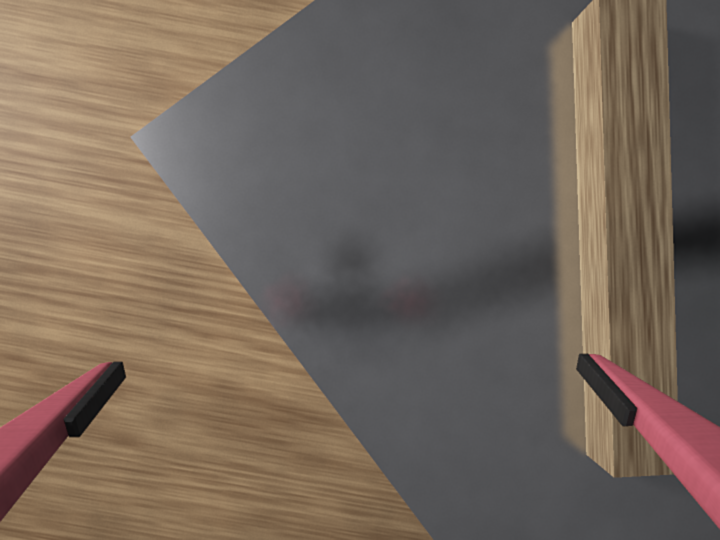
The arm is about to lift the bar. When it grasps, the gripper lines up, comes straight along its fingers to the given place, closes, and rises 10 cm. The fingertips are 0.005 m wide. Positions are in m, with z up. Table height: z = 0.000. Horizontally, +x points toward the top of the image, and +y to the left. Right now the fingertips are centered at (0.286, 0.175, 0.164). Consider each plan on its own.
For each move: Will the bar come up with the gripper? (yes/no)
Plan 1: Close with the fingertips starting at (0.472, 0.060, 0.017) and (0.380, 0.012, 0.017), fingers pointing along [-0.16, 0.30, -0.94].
no
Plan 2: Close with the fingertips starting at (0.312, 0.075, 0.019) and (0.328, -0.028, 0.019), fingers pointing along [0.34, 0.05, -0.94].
yes
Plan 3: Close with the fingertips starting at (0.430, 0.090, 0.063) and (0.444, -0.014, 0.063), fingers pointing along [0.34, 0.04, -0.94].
no
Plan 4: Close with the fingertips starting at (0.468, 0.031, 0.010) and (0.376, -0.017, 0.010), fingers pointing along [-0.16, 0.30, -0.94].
no
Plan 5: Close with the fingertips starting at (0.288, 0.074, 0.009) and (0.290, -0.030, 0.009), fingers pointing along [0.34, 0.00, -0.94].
yes
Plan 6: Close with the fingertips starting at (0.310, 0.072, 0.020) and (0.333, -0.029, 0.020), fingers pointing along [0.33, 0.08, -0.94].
yes
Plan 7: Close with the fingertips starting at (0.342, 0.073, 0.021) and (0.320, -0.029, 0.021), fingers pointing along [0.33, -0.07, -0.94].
yes
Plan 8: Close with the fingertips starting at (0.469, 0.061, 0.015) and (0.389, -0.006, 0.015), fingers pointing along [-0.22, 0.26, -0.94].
no
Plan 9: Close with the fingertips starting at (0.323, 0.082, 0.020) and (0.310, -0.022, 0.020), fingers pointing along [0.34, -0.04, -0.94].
yes
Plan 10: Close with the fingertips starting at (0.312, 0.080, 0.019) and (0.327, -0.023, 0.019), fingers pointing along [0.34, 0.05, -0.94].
yes
